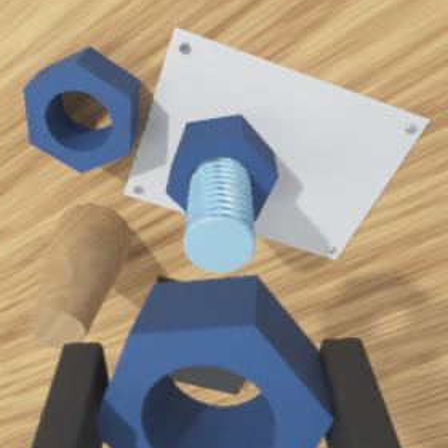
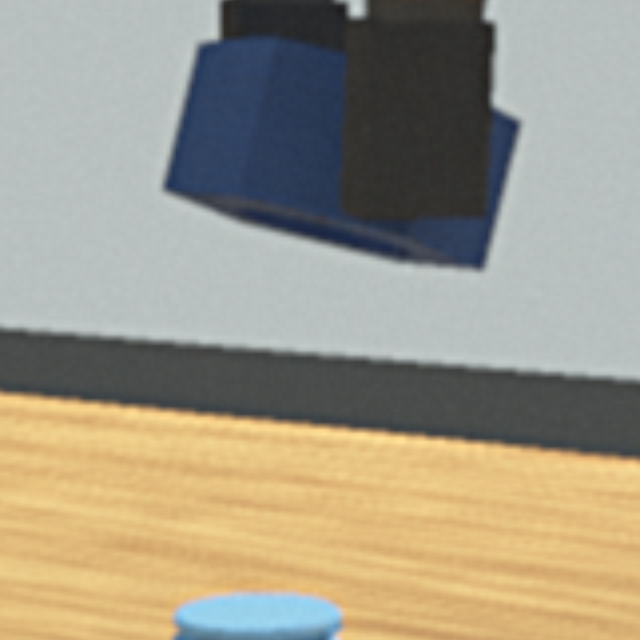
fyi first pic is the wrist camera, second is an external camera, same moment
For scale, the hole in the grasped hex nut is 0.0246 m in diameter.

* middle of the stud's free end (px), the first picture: (219, 247)
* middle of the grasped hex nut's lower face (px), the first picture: (218, 358)
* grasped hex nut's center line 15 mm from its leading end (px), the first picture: (210, 404)
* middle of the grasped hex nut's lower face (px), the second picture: (322, 231)
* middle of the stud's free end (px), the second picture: (256, 611)
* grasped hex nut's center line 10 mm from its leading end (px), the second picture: (340, 158)
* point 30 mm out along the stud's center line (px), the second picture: (251, 390)
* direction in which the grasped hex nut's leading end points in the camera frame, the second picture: [-0.24, 0.97, 0.02]
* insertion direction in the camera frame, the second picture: [0.03, 0.98, 0.19]
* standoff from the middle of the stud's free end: 50.6 mm
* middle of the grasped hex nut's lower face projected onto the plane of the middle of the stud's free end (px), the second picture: (328, 605)
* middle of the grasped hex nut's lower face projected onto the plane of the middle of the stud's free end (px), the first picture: (221, 221)
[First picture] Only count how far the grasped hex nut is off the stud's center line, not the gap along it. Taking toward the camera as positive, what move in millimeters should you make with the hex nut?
-10.2 mm
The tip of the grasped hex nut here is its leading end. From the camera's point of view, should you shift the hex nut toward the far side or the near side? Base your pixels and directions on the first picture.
The far side
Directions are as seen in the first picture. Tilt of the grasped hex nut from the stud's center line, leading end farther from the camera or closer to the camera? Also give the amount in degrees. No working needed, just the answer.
18° farther
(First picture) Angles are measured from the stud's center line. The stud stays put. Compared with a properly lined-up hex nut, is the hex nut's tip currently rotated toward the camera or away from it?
The tip is rotated 18° away from the camera.
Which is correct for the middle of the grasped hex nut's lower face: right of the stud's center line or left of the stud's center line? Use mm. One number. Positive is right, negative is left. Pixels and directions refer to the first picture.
0.4
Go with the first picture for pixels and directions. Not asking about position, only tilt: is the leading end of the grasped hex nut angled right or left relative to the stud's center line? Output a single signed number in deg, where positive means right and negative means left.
5
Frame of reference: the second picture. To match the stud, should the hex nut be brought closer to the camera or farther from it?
Closer
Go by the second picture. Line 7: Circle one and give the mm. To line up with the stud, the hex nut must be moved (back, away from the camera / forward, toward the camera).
Forward, toward the camera, 2.7 mm
